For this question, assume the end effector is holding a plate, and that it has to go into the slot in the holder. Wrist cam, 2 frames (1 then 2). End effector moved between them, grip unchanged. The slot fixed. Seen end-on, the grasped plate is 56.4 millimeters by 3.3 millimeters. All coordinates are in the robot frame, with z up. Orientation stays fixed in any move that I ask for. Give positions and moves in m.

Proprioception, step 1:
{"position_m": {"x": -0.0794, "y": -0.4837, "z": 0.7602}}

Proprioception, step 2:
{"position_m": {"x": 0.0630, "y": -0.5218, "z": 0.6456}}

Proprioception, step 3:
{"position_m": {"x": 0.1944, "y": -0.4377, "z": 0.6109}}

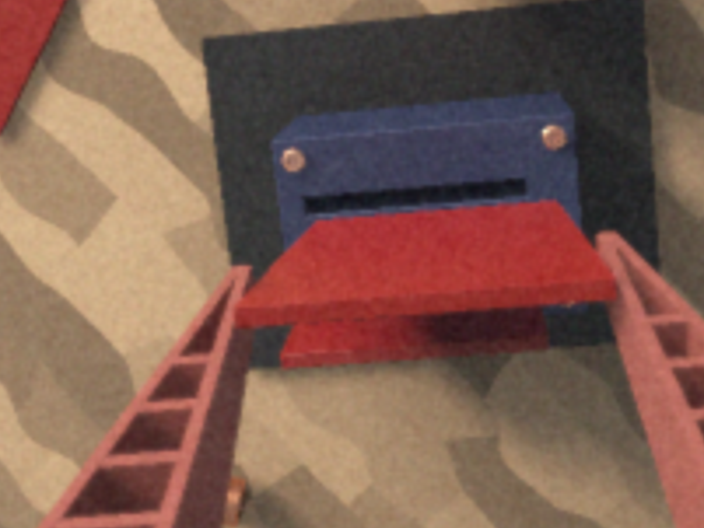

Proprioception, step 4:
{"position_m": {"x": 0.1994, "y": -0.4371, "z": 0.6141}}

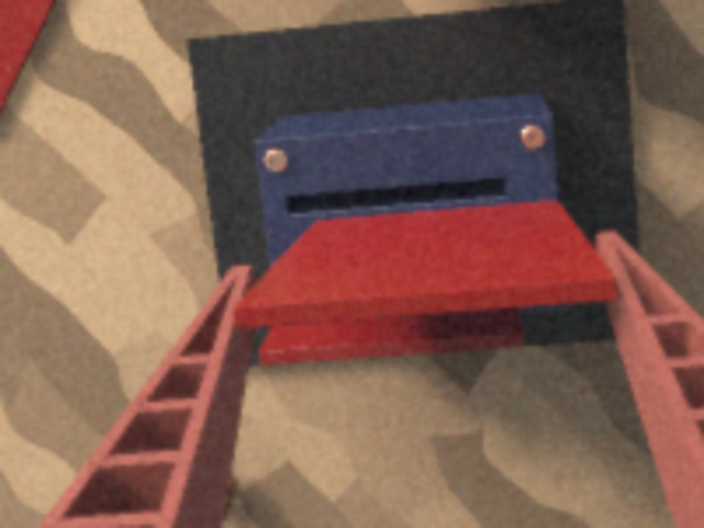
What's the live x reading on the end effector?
0.1994
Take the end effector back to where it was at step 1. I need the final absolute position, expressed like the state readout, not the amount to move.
{"x": -0.0794, "y": -0.4837, "z": 0.7602}
